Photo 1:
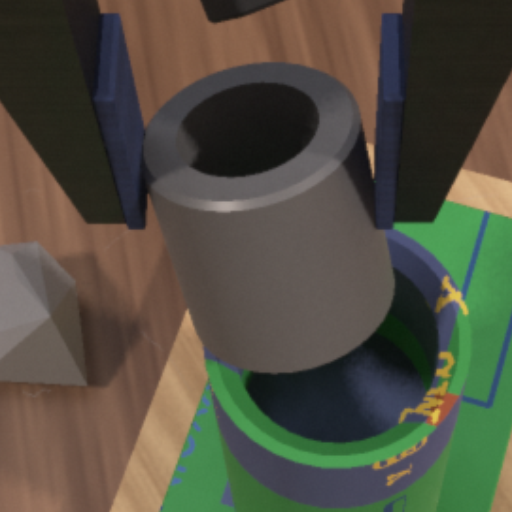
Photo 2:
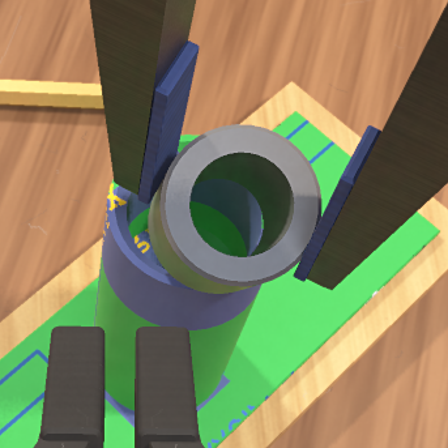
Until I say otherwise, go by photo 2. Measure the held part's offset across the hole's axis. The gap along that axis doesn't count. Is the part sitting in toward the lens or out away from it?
in

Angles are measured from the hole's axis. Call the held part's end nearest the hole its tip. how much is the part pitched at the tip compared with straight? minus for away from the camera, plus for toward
-23°

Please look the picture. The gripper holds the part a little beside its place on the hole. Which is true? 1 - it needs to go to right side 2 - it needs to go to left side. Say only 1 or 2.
2

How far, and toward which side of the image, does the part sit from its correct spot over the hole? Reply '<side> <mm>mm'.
right 4.0mm

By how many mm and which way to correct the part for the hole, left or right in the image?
4.0 mm left
